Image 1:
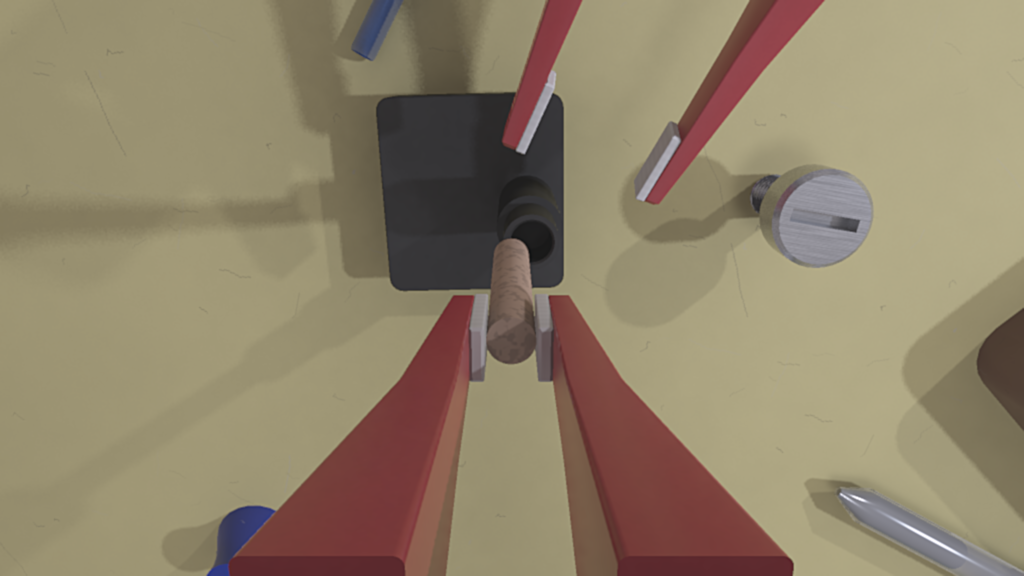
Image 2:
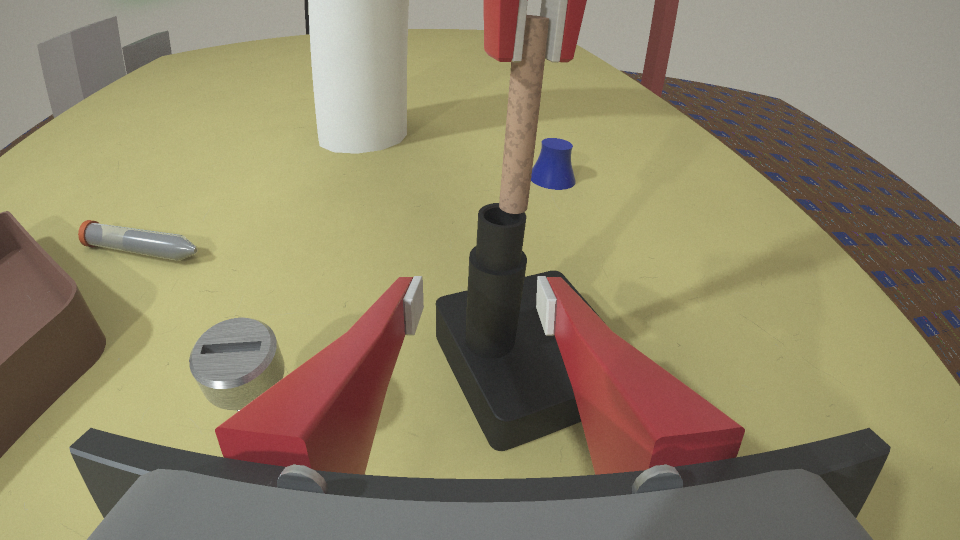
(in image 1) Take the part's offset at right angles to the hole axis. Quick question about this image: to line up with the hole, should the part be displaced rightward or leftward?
It should be displaced rightward.

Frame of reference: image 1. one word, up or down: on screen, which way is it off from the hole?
down

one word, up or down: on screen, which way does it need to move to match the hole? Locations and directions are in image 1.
up

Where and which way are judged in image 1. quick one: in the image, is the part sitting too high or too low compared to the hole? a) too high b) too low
b
